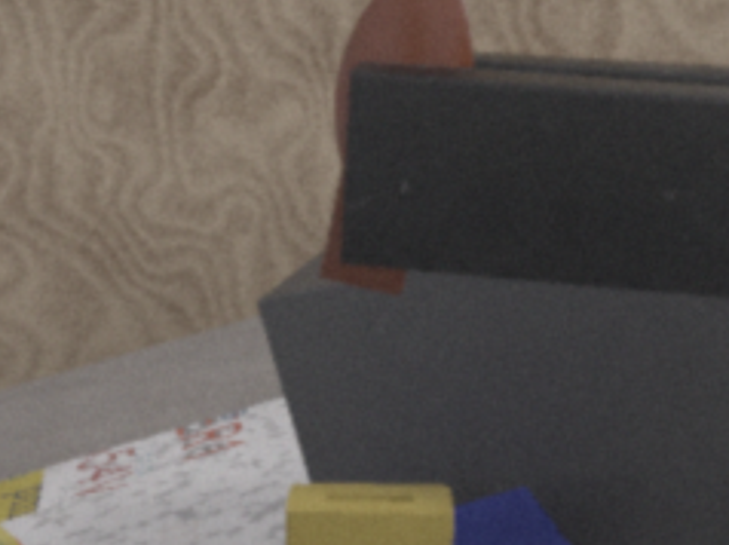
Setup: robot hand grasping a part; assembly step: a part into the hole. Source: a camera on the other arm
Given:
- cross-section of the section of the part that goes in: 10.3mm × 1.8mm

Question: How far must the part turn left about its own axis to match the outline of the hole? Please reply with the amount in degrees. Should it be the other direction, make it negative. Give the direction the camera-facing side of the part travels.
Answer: -4.8

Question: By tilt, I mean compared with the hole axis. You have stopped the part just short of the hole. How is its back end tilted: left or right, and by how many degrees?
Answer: Right, 10.8°

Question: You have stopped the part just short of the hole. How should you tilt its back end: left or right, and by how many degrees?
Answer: Left, 10.8°

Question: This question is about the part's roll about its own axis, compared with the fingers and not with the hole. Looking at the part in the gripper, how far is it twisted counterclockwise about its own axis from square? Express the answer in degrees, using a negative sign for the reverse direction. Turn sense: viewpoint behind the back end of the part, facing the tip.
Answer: 0.0

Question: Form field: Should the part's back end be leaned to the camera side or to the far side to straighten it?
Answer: The back end should be leaned 6.9° to the far side.

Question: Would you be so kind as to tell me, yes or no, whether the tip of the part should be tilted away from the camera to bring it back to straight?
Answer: No

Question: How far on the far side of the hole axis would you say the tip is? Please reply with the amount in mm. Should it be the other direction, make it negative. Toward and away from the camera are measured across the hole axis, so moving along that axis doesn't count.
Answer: -1

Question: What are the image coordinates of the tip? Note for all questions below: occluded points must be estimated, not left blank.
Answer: (360, 285)

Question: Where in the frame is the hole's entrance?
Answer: (369, 498)

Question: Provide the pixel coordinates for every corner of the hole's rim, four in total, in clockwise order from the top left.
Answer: (326, 494), (412, 496), (412, 501), (326, 500)

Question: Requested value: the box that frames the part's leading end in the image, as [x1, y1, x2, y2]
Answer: [320, 274, 400, 296]

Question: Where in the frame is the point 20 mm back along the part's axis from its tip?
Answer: (395, 123)

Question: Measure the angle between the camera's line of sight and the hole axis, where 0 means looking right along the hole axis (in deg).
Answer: 73.1

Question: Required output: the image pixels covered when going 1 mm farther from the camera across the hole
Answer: 2.3

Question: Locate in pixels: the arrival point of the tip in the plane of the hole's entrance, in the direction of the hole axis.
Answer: (356, 500)

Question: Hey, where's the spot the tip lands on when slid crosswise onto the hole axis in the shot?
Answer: (374, 283)

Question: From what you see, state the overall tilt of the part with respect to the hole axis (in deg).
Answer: 12.8
